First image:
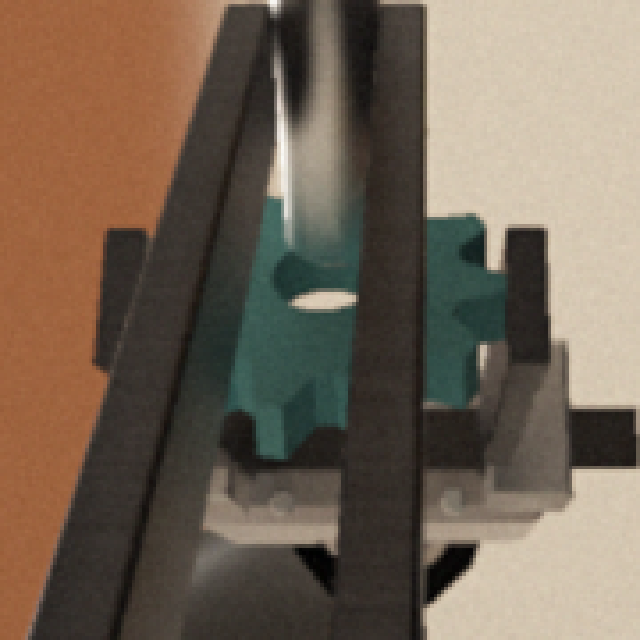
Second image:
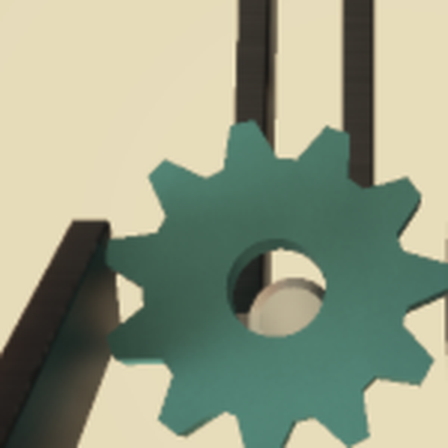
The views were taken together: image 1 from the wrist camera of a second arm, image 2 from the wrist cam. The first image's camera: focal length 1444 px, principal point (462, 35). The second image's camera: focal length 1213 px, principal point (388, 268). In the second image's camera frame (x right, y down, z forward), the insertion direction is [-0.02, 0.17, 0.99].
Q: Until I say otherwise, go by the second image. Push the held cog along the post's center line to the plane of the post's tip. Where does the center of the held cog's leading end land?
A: (281, 298)
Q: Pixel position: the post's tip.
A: (293, 320)
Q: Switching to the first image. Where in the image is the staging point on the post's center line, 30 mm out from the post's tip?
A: (346, 420)
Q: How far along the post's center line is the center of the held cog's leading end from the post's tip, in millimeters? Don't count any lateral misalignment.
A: 2 mm
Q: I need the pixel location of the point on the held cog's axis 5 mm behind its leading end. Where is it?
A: (325, 306)
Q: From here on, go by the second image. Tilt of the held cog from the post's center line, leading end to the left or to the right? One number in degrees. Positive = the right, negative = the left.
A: 0.0
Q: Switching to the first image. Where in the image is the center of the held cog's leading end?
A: (323, 274)
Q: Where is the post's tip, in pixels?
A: (338, 243)
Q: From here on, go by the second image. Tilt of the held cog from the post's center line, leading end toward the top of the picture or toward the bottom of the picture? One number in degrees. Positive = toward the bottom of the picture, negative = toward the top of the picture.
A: 0.0
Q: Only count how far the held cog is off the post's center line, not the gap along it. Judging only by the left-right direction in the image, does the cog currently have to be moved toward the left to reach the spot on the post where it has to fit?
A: No
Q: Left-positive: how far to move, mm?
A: -2 mm
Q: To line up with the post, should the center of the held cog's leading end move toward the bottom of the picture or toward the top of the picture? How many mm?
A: down, 3 mm
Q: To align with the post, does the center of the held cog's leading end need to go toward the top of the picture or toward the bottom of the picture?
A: down
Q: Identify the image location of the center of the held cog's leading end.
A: (280, 296)
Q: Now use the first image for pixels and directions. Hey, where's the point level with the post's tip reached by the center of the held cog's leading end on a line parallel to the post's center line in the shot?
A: (323, 259)
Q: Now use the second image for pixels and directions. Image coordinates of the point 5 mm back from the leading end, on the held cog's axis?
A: (277, 290)
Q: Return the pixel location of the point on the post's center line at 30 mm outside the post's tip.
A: (276, 287)
